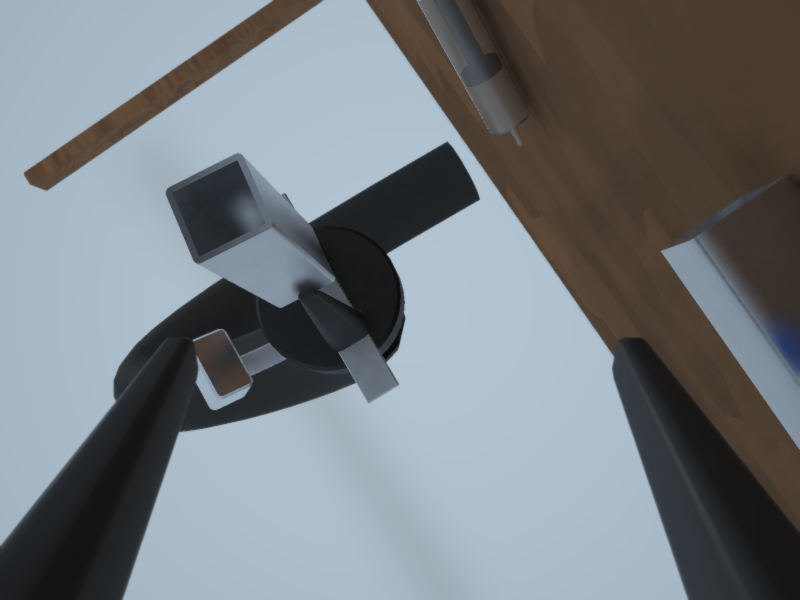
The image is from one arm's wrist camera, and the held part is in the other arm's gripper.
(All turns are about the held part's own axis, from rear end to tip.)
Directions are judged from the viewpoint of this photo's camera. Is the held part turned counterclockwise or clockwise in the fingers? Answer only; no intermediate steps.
Clockwise
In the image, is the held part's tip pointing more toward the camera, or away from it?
Toward
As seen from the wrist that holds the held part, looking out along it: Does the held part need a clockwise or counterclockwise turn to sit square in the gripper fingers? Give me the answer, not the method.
Clockwise
